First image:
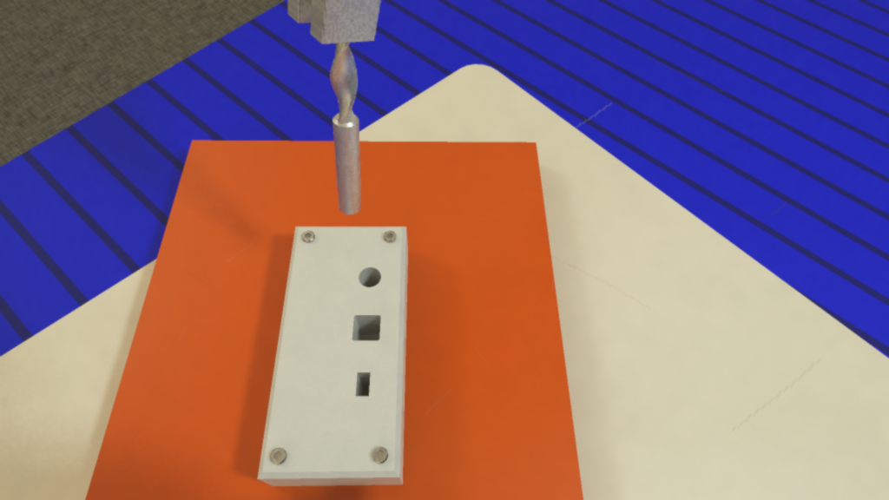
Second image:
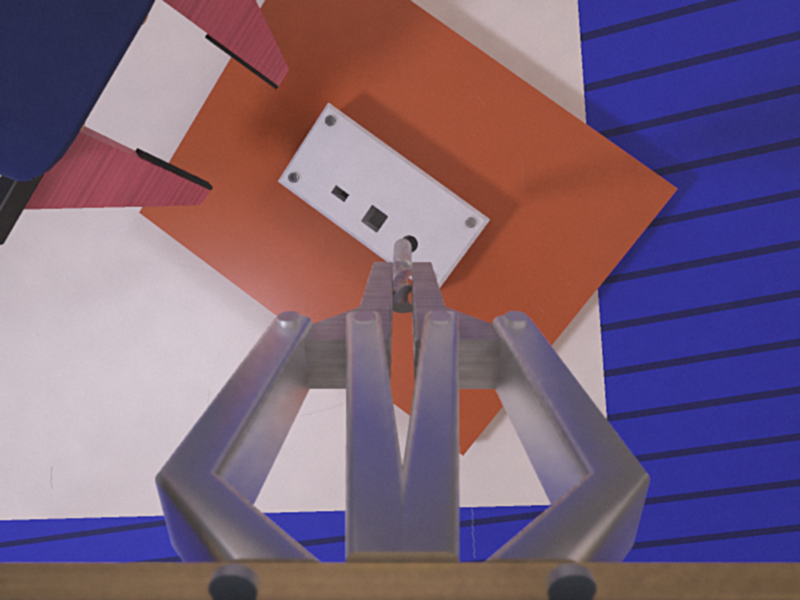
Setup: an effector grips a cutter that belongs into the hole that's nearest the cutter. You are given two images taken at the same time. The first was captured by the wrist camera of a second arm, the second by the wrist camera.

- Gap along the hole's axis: 37 mm
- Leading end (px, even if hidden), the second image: [402, 246]
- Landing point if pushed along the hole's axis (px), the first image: [364, 271]
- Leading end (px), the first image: [350, 208]
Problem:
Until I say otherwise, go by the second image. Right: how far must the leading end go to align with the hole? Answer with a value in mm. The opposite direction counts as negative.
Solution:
-3
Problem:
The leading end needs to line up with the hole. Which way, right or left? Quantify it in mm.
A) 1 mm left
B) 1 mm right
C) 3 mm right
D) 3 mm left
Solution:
D
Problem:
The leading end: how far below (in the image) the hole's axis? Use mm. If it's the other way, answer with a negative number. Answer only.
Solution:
0
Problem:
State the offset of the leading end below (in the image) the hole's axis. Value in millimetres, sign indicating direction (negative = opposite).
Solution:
0
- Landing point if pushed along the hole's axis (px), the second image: [415, 243]
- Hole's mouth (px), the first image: [369, 277]
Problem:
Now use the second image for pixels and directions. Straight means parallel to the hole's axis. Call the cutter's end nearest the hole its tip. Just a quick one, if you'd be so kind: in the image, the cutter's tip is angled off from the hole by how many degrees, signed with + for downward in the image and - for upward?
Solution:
-11.2°
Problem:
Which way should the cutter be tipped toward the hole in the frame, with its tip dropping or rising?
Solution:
dropping
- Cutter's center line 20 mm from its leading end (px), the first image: [347, 148]
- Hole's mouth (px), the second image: [409, 244]
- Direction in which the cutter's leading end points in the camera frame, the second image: [0.00, -0.31, 0.95]
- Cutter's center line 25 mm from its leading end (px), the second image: [402, 265]
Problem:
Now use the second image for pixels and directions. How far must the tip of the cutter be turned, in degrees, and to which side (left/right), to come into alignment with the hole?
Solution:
8.4 degrees, right
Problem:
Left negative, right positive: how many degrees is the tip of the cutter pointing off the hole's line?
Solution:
-8.4°
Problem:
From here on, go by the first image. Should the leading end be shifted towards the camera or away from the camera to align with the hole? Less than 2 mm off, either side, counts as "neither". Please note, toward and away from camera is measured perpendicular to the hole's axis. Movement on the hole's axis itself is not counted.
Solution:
Towards
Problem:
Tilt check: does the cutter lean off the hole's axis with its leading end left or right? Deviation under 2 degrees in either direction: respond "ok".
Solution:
Left
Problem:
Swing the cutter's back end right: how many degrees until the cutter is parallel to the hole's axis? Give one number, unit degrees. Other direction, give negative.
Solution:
-7.3
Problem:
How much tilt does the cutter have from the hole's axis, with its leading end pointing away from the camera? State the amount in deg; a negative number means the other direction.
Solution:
-12.0
